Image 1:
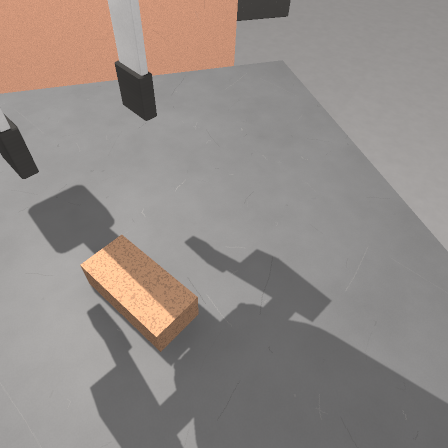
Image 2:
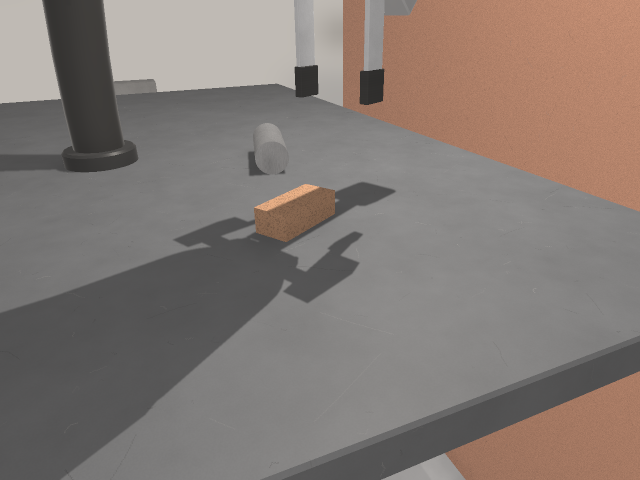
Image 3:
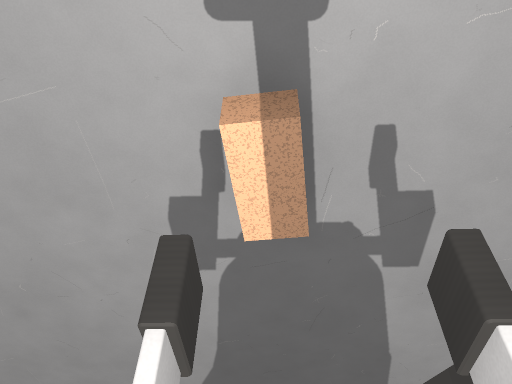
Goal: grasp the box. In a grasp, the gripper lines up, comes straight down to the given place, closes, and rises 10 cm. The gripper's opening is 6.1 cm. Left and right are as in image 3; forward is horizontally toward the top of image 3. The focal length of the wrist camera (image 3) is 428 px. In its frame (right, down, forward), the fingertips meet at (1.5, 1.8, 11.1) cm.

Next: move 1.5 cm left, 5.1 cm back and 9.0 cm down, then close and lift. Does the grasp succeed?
Yes.

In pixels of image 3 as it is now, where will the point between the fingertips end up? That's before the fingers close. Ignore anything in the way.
(259, 185)

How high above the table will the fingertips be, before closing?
1.4 cm

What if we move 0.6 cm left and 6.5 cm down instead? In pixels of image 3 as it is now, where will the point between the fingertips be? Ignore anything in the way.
(283, 124)
